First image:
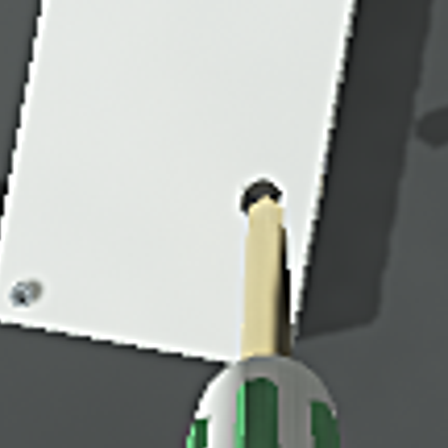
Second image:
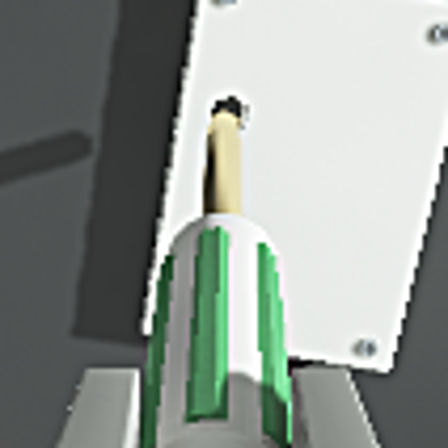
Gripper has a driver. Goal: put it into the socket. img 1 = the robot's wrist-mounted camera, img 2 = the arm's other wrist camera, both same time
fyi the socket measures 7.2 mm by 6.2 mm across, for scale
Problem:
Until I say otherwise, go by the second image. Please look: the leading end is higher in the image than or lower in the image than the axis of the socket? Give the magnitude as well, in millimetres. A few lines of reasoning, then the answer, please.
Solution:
Leading end at x=224, y=126, socket at x=227, y=115
Gap along the axis ≈ 7.2 mm
Pushed straight in, it lands at x=223, y=118
Its miss has a component of 3.2 px toward the bottom of the picture
Scale that way ≈ 5.16 px/mm
Offset = 3.2 / 5.16 = 0.6 mm
Answer: lower, 0.6 mm

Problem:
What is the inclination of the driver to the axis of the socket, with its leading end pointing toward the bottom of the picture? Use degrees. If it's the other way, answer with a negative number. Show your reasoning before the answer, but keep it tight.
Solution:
Leading end at x=224, y=126
50 mm back along its center line: x=221, y=228
If it were straight, that would be at x=226, y=201
The difference has a component of 26.7 px toward the bottom of the picture
At about 6.35 px/mm, that's 26.7 / 6.35 = 4.2 mm
Its tail end leans asin(4.2 / 50) = 5° that way, so its leading end points toward the top of the picture
Answer: -5

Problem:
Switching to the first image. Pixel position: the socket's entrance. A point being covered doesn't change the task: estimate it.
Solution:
x=262, y=200

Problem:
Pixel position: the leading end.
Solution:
x=266, y=217

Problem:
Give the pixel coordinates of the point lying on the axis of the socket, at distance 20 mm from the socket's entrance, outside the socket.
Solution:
x=260, y=259

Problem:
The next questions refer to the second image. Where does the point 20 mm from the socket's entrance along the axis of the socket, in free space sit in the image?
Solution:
x=228, y=139

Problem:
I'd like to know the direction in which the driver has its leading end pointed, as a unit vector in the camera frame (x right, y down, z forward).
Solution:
[0.02, -0.45, 0.89]

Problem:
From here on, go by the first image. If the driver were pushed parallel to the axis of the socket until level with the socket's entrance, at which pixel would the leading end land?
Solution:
x=267, y=197
